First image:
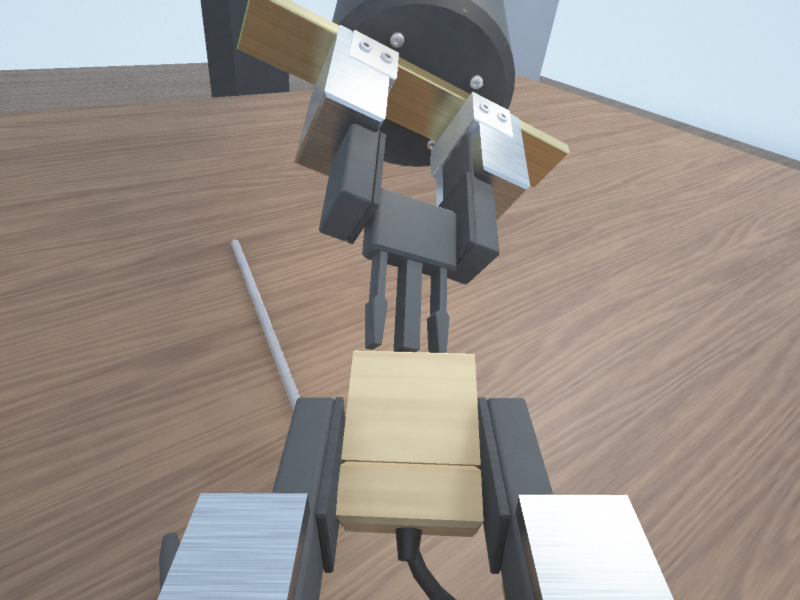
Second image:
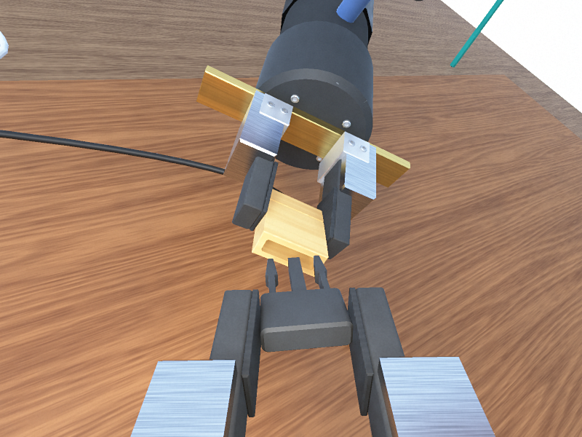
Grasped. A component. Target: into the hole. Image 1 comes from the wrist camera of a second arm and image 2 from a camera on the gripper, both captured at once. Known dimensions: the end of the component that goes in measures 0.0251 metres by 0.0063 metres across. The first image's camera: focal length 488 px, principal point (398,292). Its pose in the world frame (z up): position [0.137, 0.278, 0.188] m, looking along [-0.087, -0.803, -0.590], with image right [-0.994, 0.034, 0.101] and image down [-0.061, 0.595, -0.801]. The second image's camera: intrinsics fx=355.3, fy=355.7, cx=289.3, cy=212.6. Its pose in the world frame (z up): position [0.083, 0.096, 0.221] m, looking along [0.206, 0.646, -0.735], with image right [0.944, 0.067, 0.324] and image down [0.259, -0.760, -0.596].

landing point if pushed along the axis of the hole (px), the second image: (293,258)
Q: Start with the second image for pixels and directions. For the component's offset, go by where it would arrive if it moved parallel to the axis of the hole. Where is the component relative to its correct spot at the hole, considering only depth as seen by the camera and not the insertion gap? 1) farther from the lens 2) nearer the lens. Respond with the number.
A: 1
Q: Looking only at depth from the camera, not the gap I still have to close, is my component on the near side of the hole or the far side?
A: It's on the far side.
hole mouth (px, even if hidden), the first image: (413,363)
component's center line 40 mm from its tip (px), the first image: (411,228)
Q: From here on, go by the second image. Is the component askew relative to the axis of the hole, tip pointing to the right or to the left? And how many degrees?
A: left, 5 degrees
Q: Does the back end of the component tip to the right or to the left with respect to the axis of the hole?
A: right
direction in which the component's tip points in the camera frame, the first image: [-0.05, 0.92, -0.40]
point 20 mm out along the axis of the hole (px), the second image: (289,286)
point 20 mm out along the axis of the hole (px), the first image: (415,302)
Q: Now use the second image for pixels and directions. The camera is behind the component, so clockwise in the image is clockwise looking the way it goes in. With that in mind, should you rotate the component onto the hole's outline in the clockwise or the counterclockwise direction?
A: Rotate it in the clockwise direction.
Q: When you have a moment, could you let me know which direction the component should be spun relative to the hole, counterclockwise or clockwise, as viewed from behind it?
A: Clockwise
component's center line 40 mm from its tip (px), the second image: (304,321)
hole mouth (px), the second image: (290,255)
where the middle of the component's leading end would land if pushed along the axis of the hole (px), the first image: (405,364)
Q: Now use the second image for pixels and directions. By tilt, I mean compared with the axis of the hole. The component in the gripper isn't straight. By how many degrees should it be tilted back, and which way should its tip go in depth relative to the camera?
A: 11°, tip toward the camera
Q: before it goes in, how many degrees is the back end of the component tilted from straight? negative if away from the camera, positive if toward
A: +11°
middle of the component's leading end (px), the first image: (406,352)
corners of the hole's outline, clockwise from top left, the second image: (267,238), (319,260), (311,270), (260,250)
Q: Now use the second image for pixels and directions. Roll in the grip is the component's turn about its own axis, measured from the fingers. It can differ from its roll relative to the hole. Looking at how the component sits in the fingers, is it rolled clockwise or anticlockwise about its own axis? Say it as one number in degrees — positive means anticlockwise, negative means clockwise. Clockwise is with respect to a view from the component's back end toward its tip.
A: 0
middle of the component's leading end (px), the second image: (293,263)
